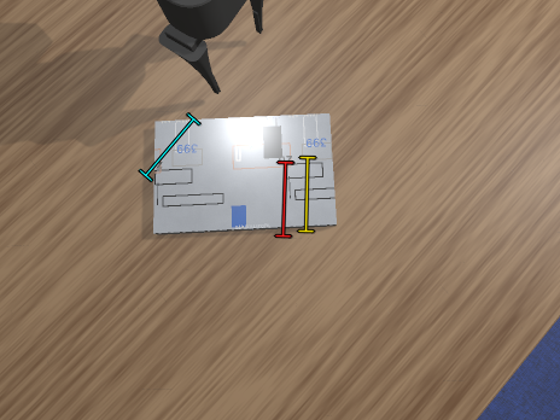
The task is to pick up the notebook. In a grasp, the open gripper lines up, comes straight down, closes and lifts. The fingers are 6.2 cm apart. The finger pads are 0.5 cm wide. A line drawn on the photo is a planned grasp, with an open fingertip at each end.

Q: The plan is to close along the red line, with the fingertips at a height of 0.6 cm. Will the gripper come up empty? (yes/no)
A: yes
